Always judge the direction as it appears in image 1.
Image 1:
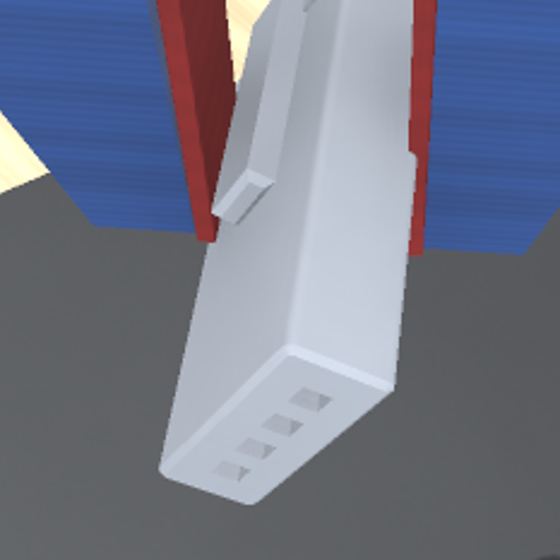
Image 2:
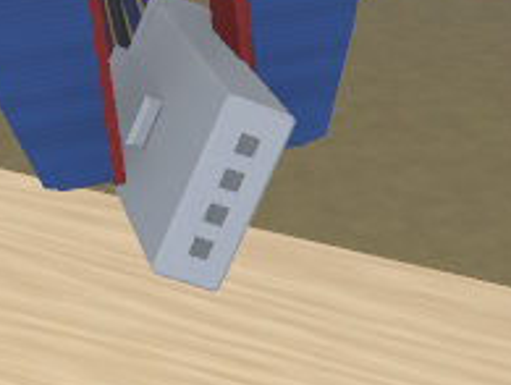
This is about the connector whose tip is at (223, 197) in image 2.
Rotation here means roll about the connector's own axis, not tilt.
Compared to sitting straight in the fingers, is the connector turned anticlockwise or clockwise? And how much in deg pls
clockwise, 30.1 deg
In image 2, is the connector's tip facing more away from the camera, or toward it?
toward
